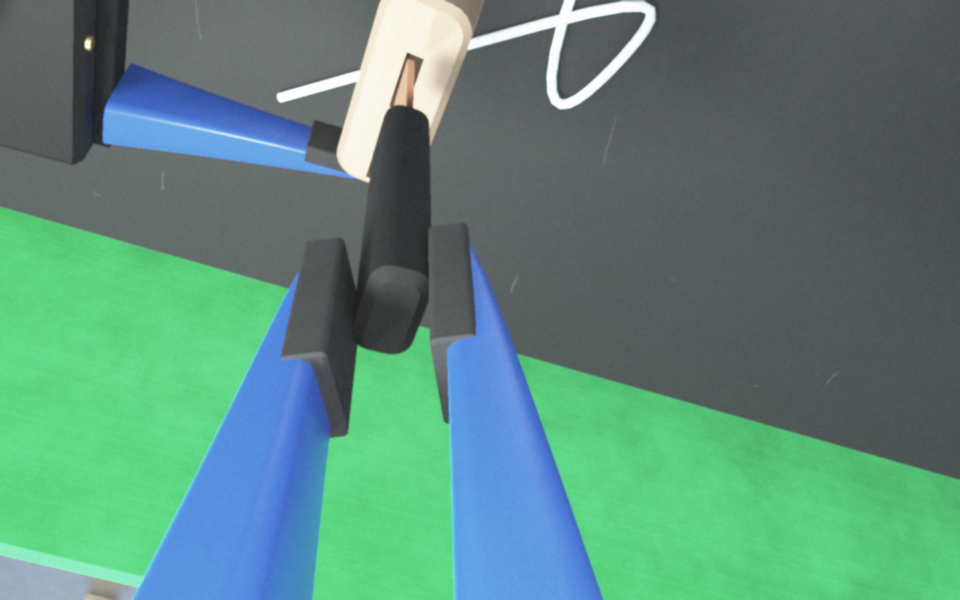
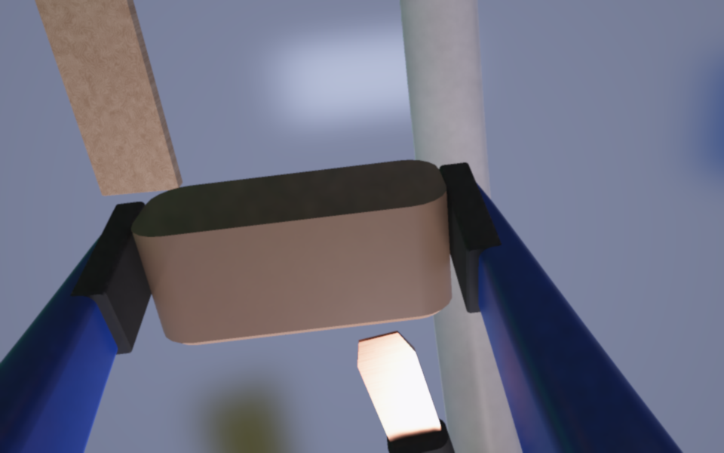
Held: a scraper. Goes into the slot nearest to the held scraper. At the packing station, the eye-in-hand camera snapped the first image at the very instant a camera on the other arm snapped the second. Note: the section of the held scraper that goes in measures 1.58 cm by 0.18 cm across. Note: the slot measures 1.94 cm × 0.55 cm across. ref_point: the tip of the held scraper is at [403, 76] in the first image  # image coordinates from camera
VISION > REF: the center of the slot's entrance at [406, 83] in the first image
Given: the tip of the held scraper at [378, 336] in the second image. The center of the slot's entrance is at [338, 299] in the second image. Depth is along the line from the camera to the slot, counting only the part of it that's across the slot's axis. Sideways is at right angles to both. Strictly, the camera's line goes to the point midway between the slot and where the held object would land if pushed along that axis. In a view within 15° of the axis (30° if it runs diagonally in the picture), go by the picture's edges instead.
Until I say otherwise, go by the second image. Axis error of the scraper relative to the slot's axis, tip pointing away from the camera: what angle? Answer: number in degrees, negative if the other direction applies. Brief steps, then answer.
Tip at [378, 336]
30 mm back along its center line: [405, 408]
If it were straight, that would be at [388, 423]
The difference has a component of 10.4 px away from the camera
At about 2.58 px/mm, that's 10.4 / 2.58 = 4.0 mm
Its back end leans asin(4.0 / 30) = 8° that way, so its tip points toward the camera
So: -8

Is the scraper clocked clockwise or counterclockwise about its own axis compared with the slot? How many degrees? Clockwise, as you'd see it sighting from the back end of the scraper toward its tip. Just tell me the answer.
counterclockwise, 1°

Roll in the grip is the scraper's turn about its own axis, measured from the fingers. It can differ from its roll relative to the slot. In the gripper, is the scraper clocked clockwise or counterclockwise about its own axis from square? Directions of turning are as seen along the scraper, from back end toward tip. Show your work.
Across its tip, its midline runs from [358, 341] to [397, 331]
Square in the fingers, that would run from [360, 334] to [396, 338]
So it's rolled about 25° clockwise
So: clockwise

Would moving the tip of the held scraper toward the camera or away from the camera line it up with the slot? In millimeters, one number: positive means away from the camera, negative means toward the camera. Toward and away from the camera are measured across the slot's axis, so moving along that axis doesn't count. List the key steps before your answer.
The second image: tip at [378, 336], slot at [338, 299]
The first image: tip at [403, 76], slot at [406, 83]
Let g be the gap along the axis, d the offset away from the second image's camera, and s the offset to the right in the second image
s ≈ 8.7 mm
In the second image it looks 10.9 mm out along the axis: 0.84 g - 0.54 d + 0.02 s = 10.9
In the first image it looks -1.3 mm across the axis (right is positive): 1.0 d - 0.03 s = -1.3
Solving: g = 12.1 mm, d = -1.0 mm
So: 1.0

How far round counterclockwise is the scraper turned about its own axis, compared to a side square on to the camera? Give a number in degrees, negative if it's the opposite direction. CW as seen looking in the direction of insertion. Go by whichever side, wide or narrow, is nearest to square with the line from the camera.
11
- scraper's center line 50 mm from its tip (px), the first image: [399, 153]
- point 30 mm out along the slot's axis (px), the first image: [383, 134]
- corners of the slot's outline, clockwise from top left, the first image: [406, 51], [424, 59], [405, 112], [388, 106]
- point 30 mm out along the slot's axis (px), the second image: [352, 392]
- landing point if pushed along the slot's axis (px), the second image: [373, 297]
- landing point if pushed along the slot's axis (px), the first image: [412, 57]
